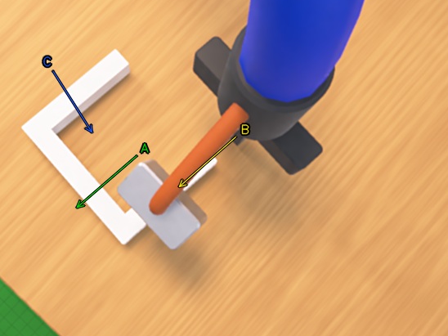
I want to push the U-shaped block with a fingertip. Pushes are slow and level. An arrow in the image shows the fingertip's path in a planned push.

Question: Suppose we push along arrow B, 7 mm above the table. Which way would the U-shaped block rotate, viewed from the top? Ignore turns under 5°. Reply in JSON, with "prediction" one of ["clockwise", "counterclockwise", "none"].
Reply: {"prediction": "clockwise"}
